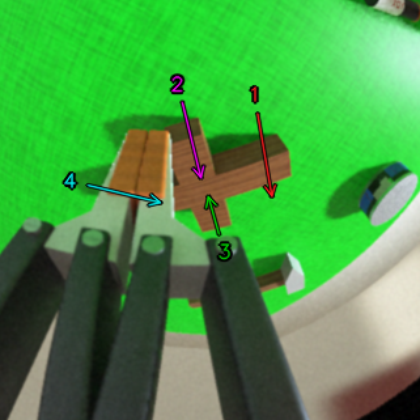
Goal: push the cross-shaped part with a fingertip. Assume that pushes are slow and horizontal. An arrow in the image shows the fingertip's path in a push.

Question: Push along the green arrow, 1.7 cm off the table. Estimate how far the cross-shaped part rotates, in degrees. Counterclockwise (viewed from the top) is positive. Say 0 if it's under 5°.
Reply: 0
